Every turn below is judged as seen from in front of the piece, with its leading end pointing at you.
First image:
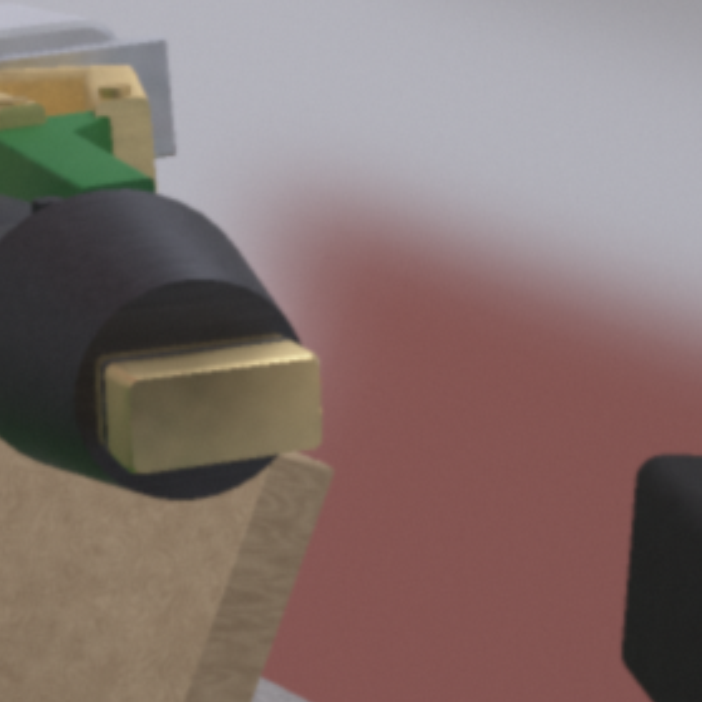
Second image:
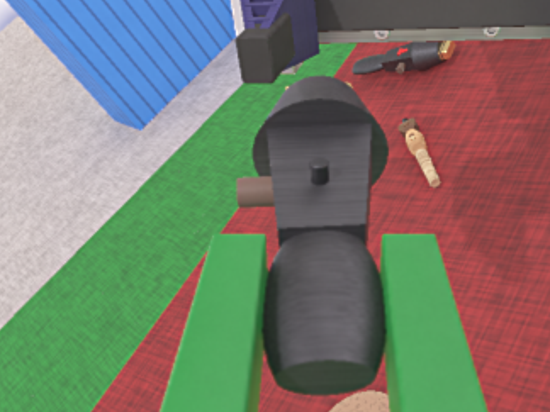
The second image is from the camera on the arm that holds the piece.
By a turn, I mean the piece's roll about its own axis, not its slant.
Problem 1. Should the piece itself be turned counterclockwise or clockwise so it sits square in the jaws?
counterclockwise

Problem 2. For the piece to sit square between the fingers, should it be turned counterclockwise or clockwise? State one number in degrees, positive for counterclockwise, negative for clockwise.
3
